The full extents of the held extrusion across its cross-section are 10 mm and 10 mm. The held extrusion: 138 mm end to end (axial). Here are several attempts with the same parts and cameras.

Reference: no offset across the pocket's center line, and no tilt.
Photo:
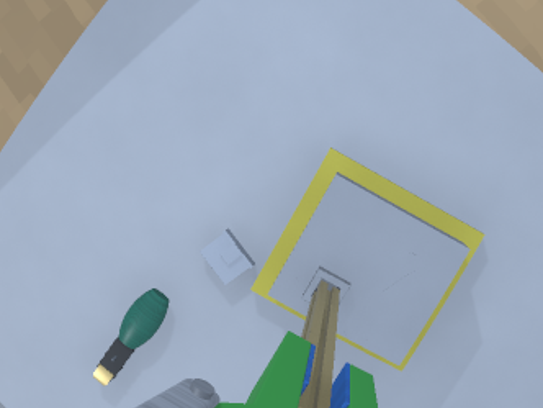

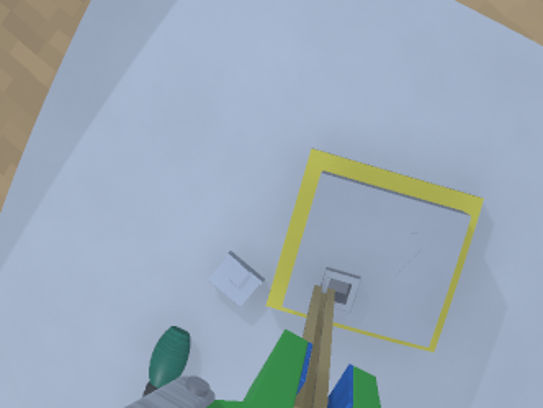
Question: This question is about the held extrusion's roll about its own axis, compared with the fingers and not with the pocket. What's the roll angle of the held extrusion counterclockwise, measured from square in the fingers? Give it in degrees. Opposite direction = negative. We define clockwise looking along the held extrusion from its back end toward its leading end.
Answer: +15

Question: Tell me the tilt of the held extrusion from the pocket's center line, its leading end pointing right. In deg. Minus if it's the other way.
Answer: -1

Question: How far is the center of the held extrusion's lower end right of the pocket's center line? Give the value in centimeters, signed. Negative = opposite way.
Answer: -0.8

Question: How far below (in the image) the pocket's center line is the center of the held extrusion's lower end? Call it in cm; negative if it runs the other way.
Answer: +0.3

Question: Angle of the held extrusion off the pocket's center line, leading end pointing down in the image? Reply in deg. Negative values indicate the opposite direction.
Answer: +1
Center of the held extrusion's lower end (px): (322, 296)
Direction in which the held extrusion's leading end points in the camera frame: [0.03, 0.02, 1.00]

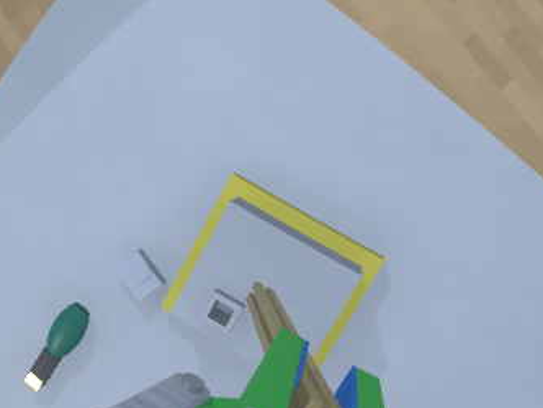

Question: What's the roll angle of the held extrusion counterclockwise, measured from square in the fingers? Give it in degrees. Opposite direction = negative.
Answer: +1

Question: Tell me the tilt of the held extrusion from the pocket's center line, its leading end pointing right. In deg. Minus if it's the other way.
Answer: -15

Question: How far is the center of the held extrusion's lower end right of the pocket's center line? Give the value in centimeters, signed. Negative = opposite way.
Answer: +2.2

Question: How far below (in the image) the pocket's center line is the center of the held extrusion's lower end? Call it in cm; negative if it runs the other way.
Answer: -1.4
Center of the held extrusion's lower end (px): (259, 294)
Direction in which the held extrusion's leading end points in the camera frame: [-0.21, 0.02, 0.98]
